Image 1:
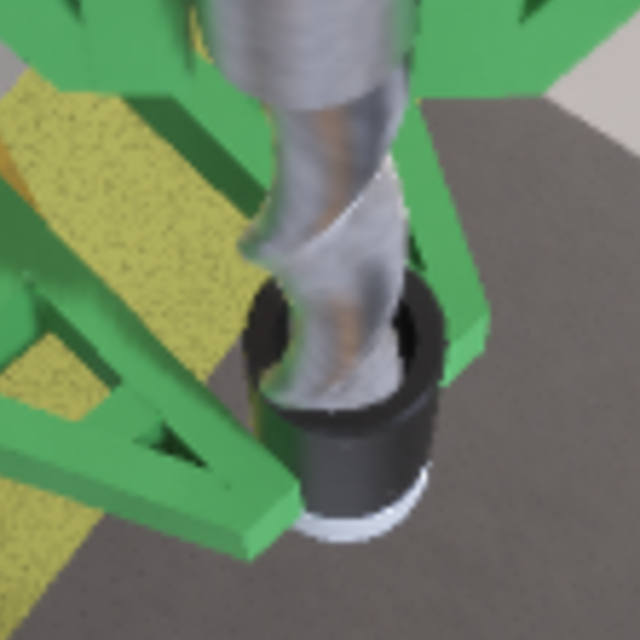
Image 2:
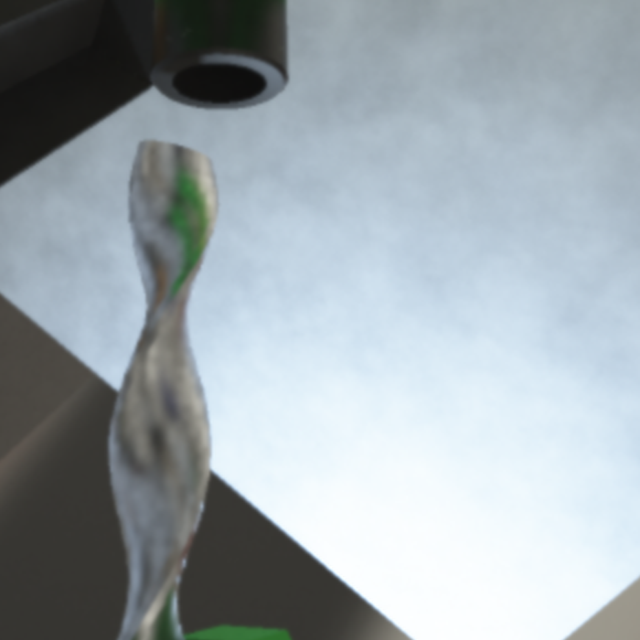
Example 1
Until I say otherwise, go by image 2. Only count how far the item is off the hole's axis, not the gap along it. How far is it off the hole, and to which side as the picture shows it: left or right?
4 mm to the left
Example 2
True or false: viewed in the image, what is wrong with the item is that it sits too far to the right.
False
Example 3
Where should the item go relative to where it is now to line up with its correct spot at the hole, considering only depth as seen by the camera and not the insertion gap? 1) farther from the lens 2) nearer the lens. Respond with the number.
2
